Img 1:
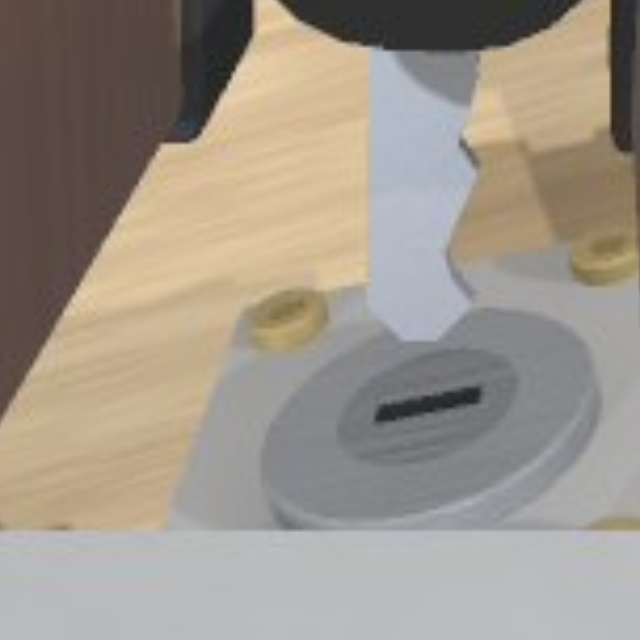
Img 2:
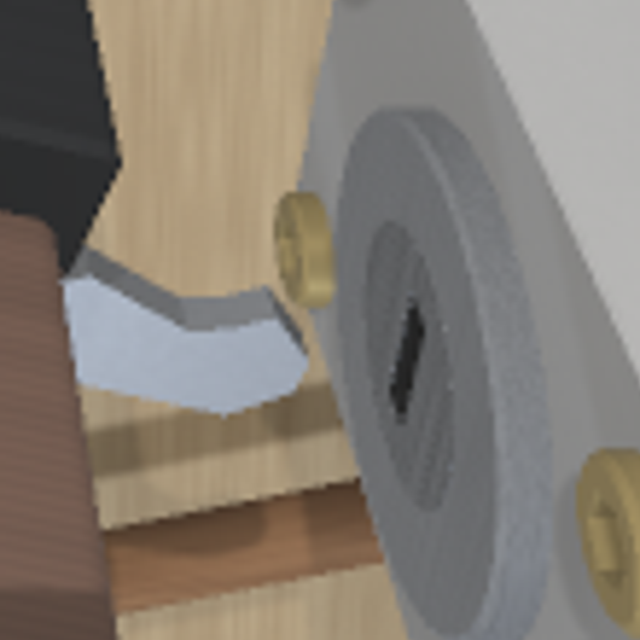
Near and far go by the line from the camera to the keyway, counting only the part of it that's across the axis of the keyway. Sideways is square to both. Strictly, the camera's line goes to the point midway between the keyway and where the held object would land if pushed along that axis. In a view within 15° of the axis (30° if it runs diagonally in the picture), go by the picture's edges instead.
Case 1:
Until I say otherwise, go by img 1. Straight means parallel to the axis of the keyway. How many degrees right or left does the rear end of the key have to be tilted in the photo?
14° left.
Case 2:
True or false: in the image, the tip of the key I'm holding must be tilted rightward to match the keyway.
True
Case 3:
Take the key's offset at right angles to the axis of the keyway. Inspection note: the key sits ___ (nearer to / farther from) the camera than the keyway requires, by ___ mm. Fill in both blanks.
Nearer to, 1.0 mm
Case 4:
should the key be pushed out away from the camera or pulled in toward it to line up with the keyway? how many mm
pushed out away from the camera, 1.0 mm
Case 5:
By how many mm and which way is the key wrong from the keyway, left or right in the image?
0.8 mm right
